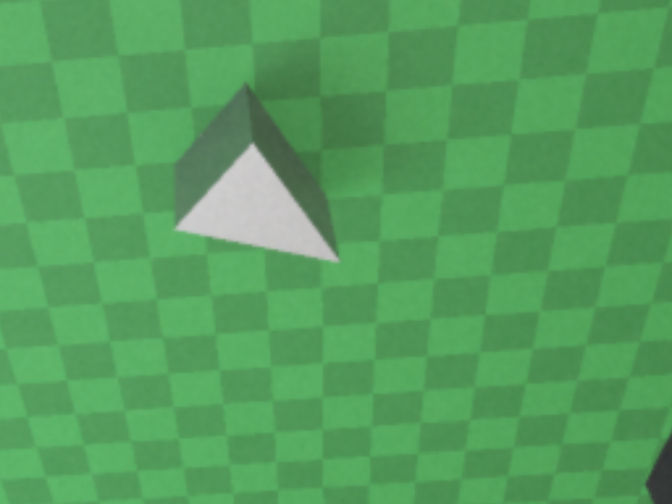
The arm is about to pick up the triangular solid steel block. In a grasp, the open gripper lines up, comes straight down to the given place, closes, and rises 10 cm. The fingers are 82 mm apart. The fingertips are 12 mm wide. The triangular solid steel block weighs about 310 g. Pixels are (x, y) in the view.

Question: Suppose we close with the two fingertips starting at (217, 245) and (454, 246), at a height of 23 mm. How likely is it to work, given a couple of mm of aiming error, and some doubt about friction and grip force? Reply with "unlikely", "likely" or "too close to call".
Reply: unlikely
